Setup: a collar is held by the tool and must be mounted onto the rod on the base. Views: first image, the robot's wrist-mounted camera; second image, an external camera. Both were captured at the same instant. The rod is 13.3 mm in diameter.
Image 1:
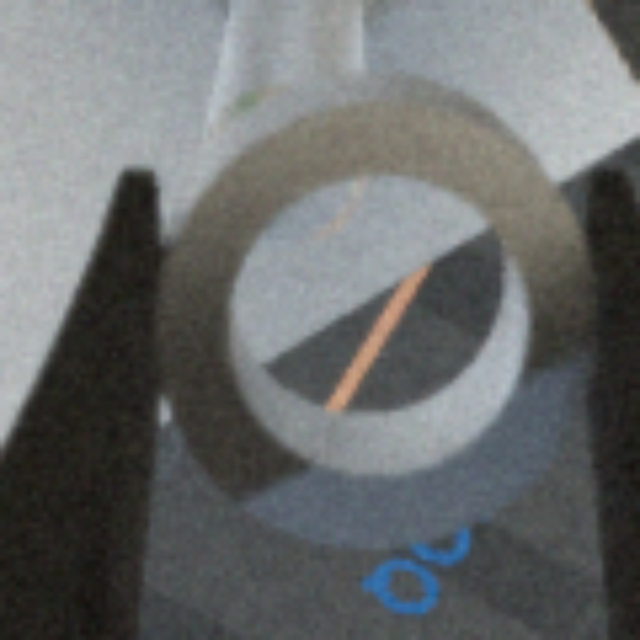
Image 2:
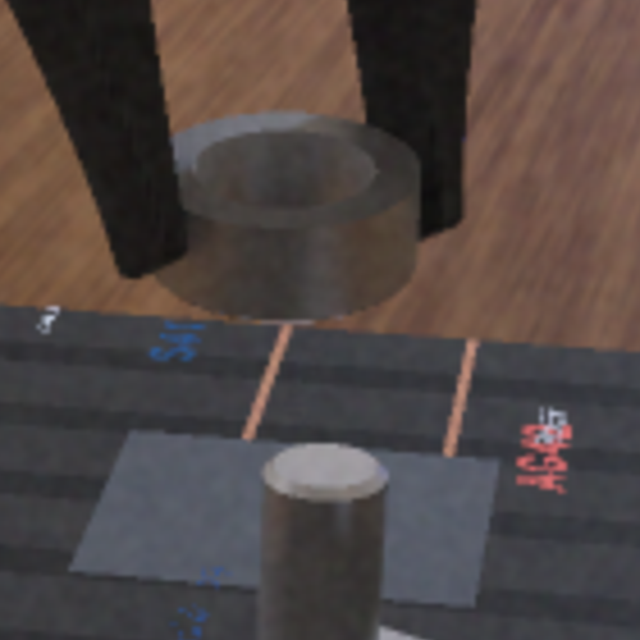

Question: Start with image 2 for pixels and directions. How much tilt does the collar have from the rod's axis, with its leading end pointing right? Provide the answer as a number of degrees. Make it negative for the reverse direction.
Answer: 1

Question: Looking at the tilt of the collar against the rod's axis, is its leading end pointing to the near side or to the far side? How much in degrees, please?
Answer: 6° to the far side

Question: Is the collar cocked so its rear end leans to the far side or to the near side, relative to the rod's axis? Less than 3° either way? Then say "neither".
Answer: near side

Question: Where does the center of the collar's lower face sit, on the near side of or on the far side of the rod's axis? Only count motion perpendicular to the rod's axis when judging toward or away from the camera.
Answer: near side

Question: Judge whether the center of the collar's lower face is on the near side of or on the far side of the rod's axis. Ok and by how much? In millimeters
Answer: 3.7 mm to the near side

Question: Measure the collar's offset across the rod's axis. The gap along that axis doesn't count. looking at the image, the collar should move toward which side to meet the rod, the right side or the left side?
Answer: the right side
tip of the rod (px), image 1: (283, 172)
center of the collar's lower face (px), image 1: (367, 276)
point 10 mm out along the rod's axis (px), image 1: (279, 217)
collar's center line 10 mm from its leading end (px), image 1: (378, 324)
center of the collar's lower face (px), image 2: (282, 260)
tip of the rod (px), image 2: (325, 464)
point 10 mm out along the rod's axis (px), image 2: (329, 377)
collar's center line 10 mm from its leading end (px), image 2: (284, 171)
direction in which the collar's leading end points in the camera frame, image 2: [0.02, 0.85, 0.53]
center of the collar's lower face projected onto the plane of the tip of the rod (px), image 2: (275, 477)
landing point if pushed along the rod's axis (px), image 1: (363, 156)
